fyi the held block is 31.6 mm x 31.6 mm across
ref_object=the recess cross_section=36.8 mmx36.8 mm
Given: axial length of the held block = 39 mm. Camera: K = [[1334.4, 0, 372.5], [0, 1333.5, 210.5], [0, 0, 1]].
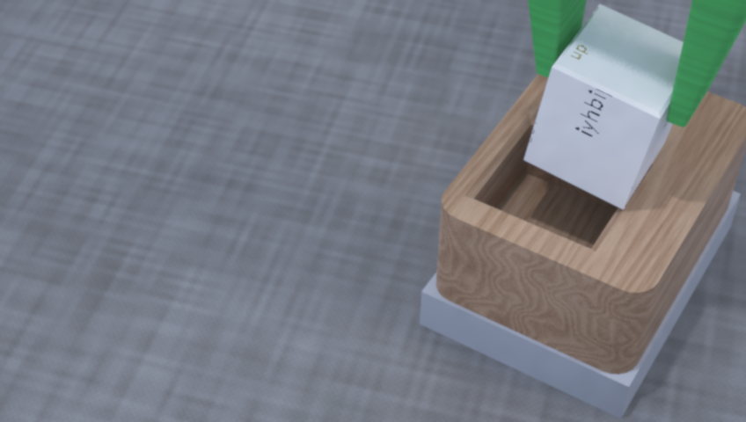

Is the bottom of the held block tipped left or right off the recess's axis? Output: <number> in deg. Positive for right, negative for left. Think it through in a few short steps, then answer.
Bottom at (594, 153)
30 mm back along its center line: (620, 80)
If it were straight, that would be at (608, 75)
The difference has a component of 13.0 px right
At about 3.68 px/mm, that's 13.0 / 3.68 = 3.5 mm
Its back end leans asin(3.5 / 30) = 7° that way, so its bottom points left
Answer: -7
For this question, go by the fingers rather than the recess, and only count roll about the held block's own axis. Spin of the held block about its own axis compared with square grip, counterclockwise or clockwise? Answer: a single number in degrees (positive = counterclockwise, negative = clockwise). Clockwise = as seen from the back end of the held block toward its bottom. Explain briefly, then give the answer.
Across its bottom, its midline runs from (549, 131) to (640, 176)
Square in the fingers, that would run from (549, 131) to (640, 176)
So it's rolled about 0°
Answer: 0
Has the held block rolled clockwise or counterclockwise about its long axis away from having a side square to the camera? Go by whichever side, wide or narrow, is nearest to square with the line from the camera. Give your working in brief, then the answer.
Across its bottom, its midline runs from (549, 131) to (640, 176)
Square to the camera, that would run from (546, 136) to (643, 170)
So it's rolled about 10° clockwise
Answer: clockwise
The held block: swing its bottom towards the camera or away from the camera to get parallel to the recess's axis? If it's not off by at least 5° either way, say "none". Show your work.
Bottom at (594, 153)
30 mm back along its center line: (620, 80)
If it were straight, that would be at (608, 75)
The difference has a component of 2.6 px towards the camera
At about 2.34 px/mm, that's 2.6 / 2.34 = 1.1 mm
Its back end leans asin(1.1 / 30) = 2° that way, so its bottom points away from the camera
Answer: none
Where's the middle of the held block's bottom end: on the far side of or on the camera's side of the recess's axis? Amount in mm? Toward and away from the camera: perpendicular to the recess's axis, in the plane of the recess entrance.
far side, 10.7 mm
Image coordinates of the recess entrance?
(560, 178)
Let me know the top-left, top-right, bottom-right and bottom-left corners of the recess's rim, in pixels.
(531, 119), (644, 164), (592, 244), (474, 193)
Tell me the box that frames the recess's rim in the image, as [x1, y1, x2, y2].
[474, 119, 644, 244]
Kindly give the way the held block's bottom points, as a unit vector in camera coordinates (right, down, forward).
[-0.12, 0.64, 0.76]
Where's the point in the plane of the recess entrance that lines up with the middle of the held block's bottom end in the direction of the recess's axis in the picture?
(593, 158)
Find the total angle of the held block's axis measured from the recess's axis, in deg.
7°
